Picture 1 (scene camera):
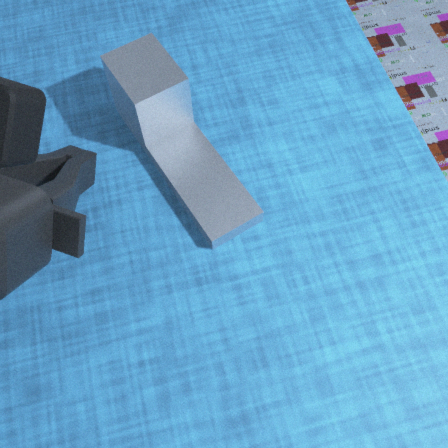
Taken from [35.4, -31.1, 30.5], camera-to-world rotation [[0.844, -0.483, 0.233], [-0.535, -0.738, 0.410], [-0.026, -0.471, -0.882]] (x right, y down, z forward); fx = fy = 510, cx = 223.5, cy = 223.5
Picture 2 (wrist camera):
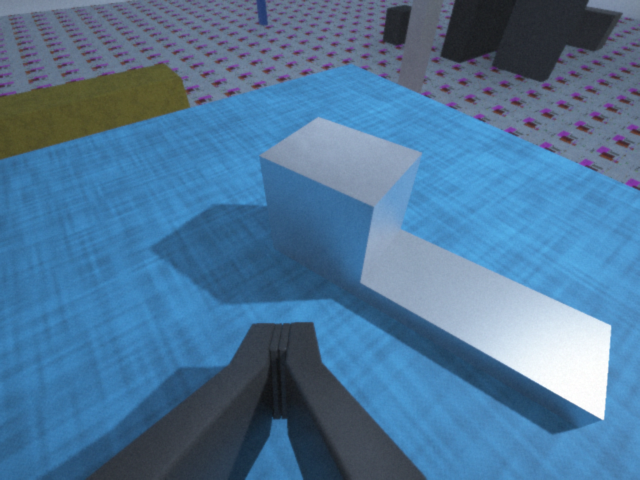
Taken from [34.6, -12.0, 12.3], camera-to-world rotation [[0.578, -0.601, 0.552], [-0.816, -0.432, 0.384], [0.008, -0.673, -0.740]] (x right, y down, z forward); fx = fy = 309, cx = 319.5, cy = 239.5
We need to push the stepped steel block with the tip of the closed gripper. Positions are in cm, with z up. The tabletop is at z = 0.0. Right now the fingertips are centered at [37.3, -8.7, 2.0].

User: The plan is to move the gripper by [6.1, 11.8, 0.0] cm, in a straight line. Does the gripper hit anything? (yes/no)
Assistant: no
